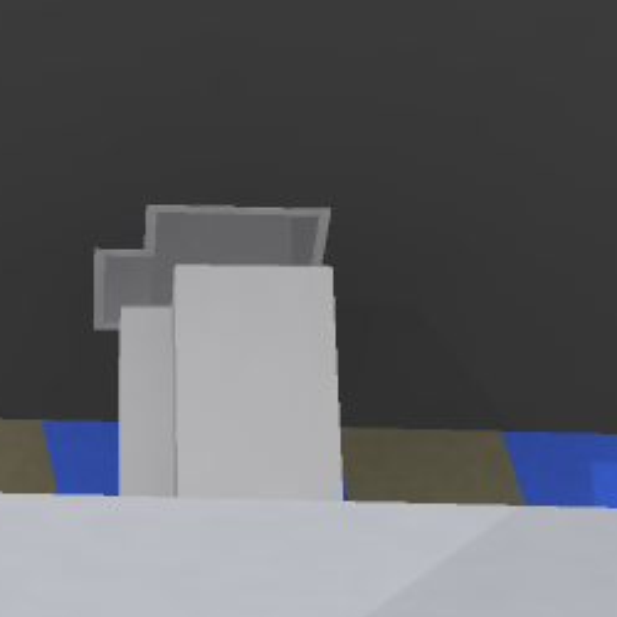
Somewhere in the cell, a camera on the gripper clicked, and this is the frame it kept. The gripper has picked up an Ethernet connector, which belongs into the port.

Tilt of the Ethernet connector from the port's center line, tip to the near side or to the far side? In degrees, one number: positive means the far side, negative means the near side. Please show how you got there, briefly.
If it were straight, the Ethernet connector would be seen about 57° from end-on
It's seen about 59° from end-on
Its back end leans 59 - 57 = 2° to the far side, so its tip points to the near side
So: -2

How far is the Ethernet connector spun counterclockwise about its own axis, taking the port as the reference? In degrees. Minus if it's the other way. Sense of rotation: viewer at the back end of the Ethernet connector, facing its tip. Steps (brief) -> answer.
Across its tip, its midline runs from [144, 331] to [343, 333]
Matched to the port, that would run from [144, 331] to [343, 333]
So it's rolled about 0°
So: 0

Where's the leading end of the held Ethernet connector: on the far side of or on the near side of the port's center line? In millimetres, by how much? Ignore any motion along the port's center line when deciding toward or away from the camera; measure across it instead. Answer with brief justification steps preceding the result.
Tip at [243, 332], port at [229, 292]
Gap along the axis ≈ 3.0 mm
Pushed straight in, it lands at [243, 276]
Its miss has a component of 15.7 px to the near side
Scale that way ≈ 12.71 px/mm
Offset = 15.7 / 12.71 = 1.2 mm
So: near side, 1.2 mm
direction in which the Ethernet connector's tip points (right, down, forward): [0.00, -0.92, 0.40]
